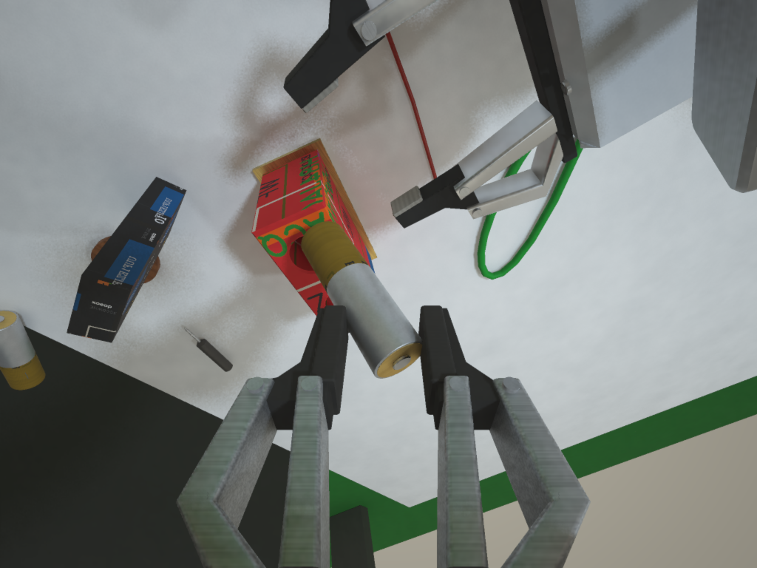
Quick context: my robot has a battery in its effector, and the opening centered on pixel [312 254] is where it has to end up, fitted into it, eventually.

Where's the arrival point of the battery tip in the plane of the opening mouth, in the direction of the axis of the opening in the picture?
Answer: (321, 225)
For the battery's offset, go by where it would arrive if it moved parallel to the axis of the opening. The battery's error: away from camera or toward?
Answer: Toward the camera.
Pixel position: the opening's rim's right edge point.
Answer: (334, 253)
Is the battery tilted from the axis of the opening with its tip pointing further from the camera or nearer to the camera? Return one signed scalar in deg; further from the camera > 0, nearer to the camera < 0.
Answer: -8
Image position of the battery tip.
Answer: (322, 239)
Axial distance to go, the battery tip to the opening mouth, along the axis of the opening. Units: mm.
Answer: 12.3 mm
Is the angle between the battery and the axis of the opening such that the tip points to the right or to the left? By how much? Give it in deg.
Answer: 19 degrees left
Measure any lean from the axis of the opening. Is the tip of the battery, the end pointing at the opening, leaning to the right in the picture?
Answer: No
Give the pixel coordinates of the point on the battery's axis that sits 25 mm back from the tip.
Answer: (345, 275)
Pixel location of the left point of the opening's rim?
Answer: (289, 255)
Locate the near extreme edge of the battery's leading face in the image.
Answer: (322, 221)
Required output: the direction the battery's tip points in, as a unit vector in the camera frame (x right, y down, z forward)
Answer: [-0.49, -0.68, 0.54]
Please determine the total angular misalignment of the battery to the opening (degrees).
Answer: 21
